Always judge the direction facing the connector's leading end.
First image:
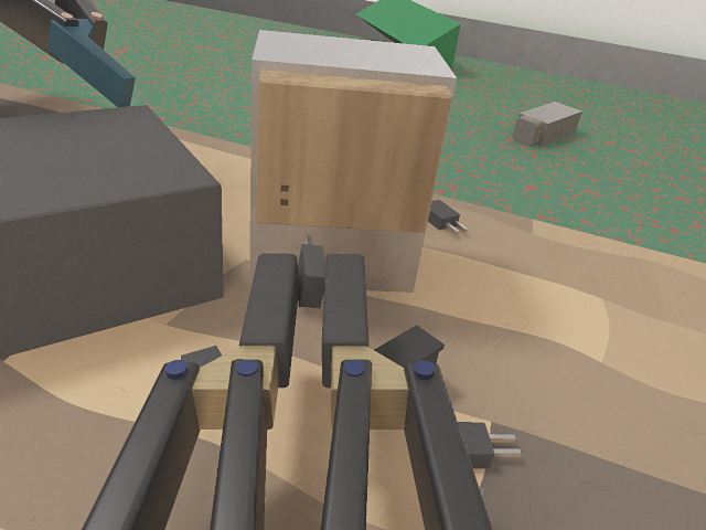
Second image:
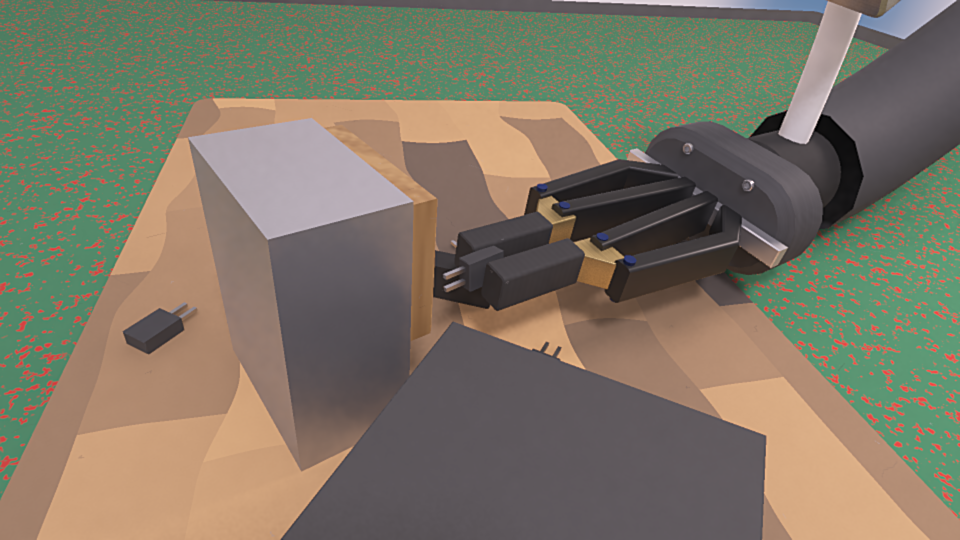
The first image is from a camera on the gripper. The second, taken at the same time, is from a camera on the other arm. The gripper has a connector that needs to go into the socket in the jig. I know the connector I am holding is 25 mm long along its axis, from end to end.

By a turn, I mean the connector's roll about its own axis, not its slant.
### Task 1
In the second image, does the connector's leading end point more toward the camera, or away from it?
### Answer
toward
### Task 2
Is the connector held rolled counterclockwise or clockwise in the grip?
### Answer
counterclockwise
